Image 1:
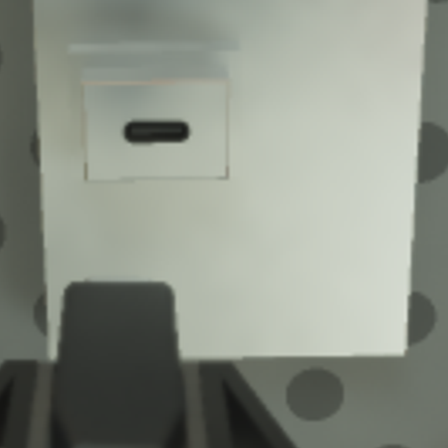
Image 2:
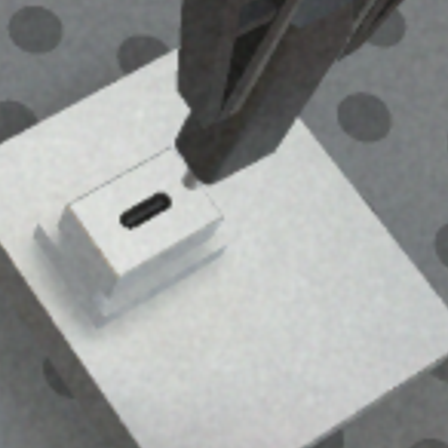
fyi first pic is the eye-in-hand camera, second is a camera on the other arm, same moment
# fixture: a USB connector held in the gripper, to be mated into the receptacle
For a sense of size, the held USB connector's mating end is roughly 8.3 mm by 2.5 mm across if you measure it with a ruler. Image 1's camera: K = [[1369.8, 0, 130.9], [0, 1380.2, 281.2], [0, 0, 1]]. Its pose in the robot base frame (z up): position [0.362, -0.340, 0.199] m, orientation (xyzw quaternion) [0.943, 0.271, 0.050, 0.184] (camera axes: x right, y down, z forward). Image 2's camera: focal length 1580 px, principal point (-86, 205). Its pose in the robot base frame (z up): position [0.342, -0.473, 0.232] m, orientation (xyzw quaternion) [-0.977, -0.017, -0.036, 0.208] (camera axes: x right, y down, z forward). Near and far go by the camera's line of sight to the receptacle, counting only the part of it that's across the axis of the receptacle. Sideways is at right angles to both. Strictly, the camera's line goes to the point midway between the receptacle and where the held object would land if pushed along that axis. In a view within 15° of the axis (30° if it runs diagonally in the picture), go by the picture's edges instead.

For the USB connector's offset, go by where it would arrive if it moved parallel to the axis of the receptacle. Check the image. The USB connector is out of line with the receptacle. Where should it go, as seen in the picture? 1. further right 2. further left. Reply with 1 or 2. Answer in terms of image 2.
2
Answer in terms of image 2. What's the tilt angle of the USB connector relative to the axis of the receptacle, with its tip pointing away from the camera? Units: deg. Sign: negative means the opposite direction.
-1
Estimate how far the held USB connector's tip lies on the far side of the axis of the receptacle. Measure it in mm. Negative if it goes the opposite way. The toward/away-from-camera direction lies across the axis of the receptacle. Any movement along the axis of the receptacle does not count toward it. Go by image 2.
-7.9
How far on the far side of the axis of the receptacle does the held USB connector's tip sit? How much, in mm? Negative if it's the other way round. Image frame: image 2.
-7.9
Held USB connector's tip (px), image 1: (118, 287)
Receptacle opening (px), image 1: (156, 131)
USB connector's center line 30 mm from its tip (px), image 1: (117, 412)
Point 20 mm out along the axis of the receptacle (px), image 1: (158, 179)
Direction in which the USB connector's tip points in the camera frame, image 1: [-0.01, -0.37, 0.93]
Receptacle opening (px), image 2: (145, 210)
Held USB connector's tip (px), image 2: (210, 171)
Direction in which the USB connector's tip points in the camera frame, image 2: [-0.08, 0.41, 0.91]
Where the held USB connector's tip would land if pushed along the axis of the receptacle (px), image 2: (152, 270)
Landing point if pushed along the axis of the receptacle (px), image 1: (122, 191)
